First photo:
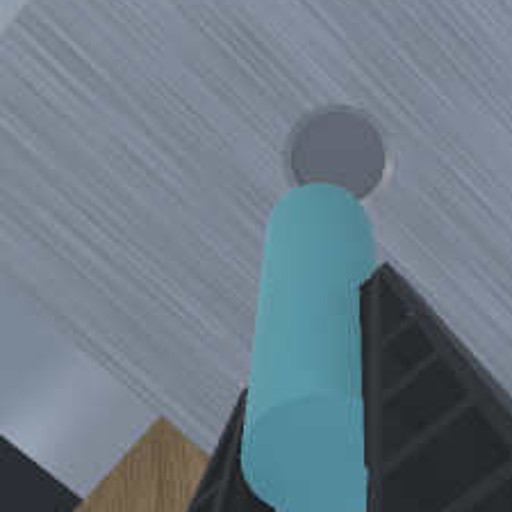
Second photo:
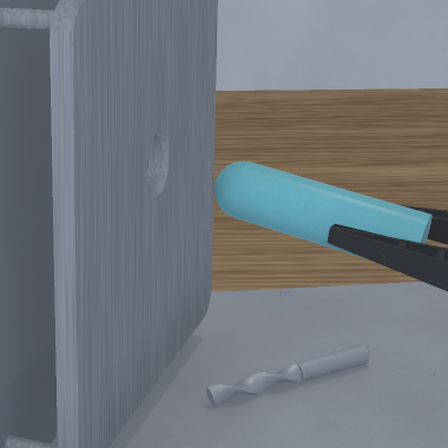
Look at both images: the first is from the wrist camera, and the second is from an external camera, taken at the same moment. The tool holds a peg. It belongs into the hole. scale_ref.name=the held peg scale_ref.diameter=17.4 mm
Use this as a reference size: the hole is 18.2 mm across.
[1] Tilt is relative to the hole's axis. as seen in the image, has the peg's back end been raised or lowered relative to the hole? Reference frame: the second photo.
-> it's been lowered.
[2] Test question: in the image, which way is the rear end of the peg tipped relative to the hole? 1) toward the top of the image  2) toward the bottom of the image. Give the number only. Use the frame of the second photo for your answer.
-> 2
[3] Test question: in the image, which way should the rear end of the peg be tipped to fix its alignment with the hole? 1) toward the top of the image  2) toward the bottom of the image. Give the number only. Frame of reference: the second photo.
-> 1
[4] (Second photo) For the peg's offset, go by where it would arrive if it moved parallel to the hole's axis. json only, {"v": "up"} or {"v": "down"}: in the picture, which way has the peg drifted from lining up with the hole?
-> {"v": "down"}
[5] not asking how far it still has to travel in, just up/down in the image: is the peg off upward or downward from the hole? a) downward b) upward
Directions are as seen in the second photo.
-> a
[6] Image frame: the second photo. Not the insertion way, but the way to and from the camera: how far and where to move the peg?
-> 4.4 mm farther from the camera
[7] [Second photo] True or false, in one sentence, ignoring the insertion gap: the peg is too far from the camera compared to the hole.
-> False, it is not too far from the camera.
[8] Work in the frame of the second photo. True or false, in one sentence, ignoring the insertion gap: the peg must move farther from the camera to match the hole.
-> True, it must move farther from the camera.
